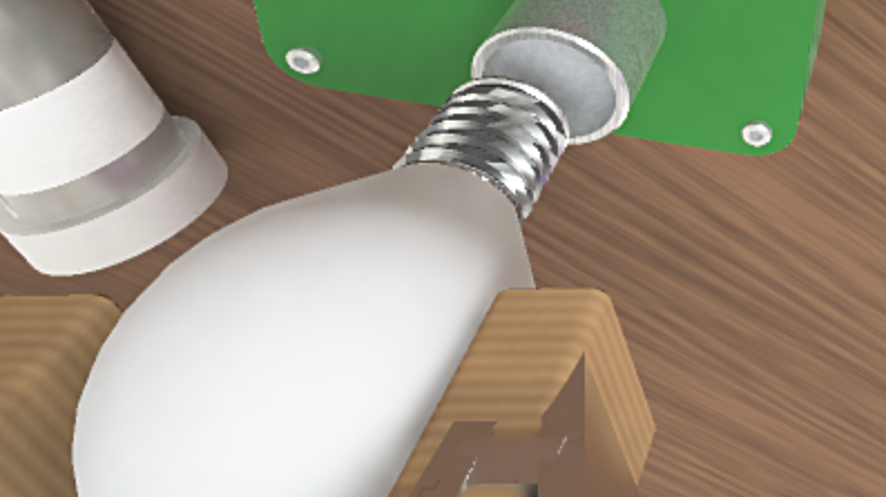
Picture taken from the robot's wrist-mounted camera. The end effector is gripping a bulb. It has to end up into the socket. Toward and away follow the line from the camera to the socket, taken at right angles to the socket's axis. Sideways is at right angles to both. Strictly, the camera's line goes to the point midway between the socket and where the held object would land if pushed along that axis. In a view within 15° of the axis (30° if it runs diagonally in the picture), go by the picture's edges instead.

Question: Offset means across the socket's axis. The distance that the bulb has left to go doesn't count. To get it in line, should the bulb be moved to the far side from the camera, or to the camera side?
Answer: To the camera side, 3 mm.

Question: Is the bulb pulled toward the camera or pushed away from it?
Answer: pushed

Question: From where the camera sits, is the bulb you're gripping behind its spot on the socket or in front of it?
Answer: Behind

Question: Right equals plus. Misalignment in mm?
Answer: -2 mm

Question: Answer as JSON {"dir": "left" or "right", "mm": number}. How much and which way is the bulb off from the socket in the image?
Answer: {"dir": "left", "mm": 2}

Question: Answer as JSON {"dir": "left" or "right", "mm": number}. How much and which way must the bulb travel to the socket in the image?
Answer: {"dir": "right", "mm": 2}
